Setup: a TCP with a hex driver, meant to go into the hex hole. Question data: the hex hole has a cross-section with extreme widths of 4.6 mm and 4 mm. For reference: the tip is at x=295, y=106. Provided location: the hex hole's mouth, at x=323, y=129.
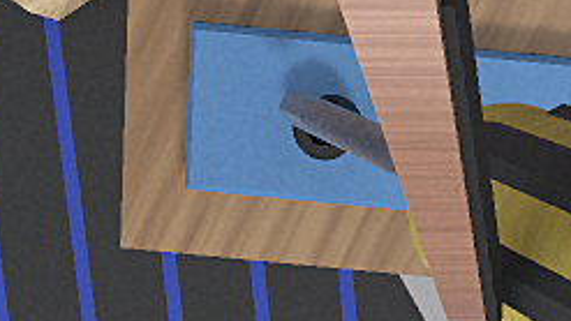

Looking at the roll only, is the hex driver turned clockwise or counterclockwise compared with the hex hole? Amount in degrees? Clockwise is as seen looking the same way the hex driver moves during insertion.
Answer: 5° counterclockwise
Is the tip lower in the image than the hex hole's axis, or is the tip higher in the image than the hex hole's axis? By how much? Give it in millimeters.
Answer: 3.3 mm higher
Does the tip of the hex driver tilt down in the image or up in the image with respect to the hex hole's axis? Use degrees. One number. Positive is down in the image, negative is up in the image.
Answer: -3
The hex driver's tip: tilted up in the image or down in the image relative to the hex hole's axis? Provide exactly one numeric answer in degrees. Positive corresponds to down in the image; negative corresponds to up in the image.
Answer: -3
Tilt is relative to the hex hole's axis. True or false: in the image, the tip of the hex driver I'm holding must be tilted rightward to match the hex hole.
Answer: True
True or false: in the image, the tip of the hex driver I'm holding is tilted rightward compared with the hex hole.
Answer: False
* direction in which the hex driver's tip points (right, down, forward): [-0.46, -0.23, 0.86]
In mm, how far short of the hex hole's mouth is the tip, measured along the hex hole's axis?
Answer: Can't tell exactly from nearly end-on: probably 0 to 24 mm. A side view would settle it.
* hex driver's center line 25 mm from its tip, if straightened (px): x=246, y=125
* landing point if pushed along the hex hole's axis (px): x=302, y=103
